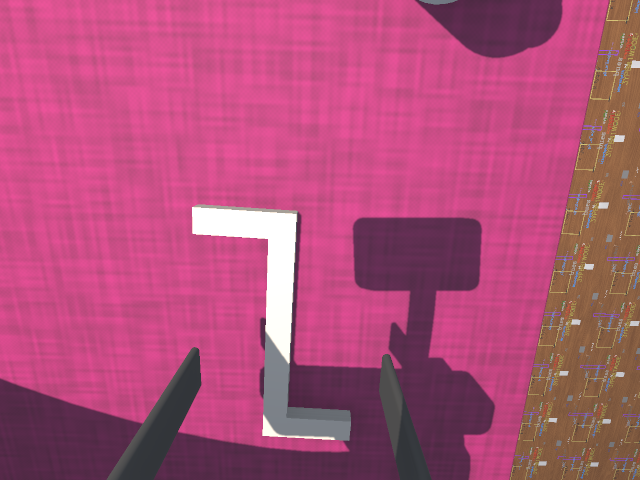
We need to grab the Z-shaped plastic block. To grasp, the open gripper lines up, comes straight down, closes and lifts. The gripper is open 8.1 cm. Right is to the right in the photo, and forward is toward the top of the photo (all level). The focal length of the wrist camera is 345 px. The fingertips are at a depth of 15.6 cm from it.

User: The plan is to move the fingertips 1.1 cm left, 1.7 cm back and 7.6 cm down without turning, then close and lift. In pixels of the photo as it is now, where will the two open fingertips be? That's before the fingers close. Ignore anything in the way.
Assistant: (224, 319) and (344, 323)

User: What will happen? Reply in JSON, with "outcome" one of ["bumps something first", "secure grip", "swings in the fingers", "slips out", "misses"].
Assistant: {"outcome": "secure grip"}

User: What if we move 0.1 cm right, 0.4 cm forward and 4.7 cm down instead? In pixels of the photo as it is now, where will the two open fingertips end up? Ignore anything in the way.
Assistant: (229, 310) and (368, 315)

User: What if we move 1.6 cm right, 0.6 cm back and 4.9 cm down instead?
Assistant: (256, 324) and (392, 329)

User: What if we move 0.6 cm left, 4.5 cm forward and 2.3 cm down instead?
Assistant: (196, 256) and (364, 262)

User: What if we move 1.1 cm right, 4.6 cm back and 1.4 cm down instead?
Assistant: (238, 427) and (392, 432)
